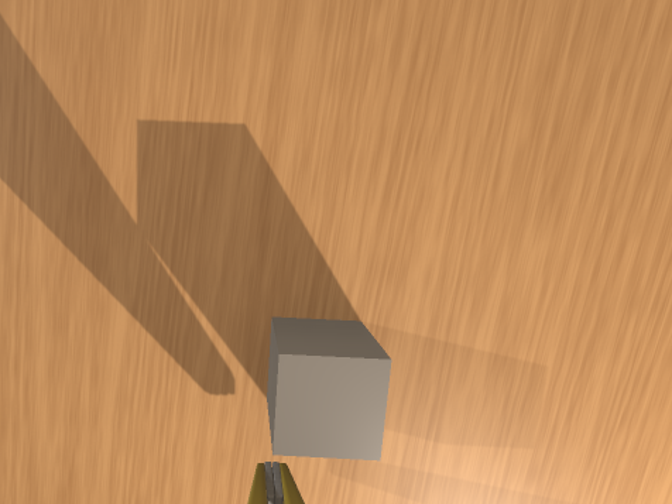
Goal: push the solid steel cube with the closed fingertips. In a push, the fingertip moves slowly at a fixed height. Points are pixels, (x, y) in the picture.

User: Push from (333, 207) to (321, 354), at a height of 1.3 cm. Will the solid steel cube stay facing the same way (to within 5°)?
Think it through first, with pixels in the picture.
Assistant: In the picture, it goes mostly down.
The center of mass is at (320, 381).
The push's line passes through the center of mass.
Pushing down, through the center of mass, slides it with almost no turn.
Answer: Yes.
